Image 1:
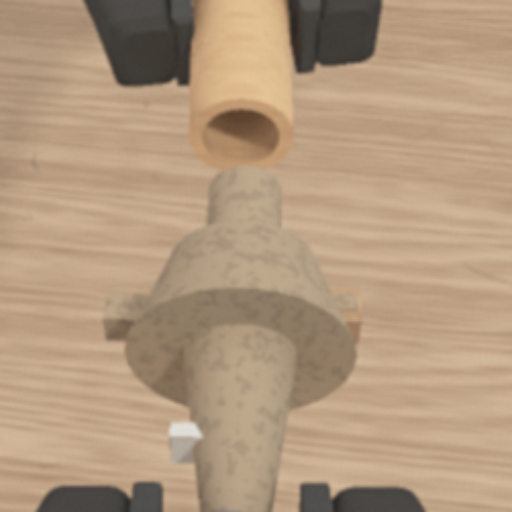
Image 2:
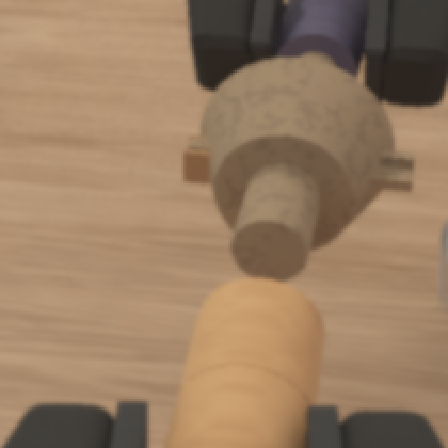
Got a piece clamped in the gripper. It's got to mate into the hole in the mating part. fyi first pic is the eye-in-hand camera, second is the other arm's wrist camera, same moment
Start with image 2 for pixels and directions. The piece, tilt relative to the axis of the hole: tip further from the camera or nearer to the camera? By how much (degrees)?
nearer, 2°
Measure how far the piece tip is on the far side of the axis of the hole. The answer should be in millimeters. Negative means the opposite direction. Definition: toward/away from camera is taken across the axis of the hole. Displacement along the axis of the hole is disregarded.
-2
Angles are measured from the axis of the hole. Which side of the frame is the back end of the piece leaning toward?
Right
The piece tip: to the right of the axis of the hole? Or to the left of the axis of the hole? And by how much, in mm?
left, 1 mm
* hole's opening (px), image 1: (240, 137)
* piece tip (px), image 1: (245, 189)
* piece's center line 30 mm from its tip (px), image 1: (236, 470)
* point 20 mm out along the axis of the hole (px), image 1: (241, 292)
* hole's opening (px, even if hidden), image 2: (260, 329)
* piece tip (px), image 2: (269, 252)
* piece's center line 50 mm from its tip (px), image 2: (328, 20)
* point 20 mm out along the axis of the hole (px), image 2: (286, 195)
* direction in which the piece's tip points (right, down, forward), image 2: [-0.17, 0.47, -0.87]
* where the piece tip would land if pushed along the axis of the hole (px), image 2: (256, 314)
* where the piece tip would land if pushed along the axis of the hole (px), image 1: (244, 126)
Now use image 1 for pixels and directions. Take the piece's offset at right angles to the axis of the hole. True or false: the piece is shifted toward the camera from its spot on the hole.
True
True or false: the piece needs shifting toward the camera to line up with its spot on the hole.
False
